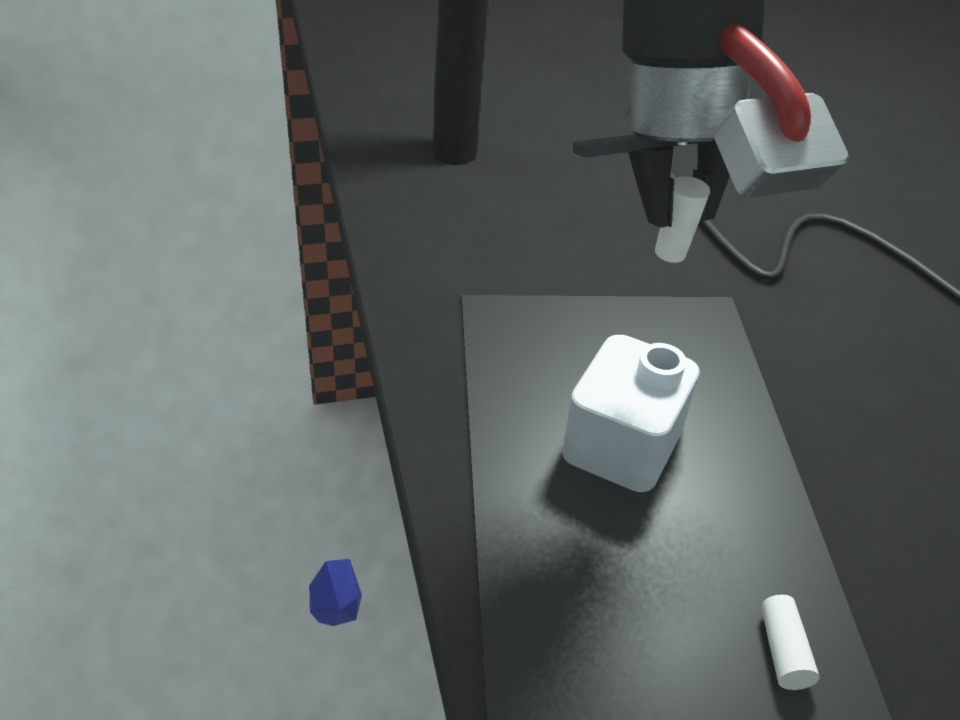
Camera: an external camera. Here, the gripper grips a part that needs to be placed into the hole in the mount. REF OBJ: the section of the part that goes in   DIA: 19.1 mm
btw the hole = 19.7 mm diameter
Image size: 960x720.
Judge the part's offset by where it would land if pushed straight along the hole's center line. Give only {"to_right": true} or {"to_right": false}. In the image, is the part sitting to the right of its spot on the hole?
{"to_right": false}
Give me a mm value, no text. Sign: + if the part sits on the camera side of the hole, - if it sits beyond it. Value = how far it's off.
-13.4
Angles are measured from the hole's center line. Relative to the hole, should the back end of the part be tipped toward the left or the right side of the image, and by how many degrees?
Toward the left side, 4 degrees
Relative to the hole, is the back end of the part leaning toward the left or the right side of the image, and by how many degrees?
Toward the right side, 4 degrees
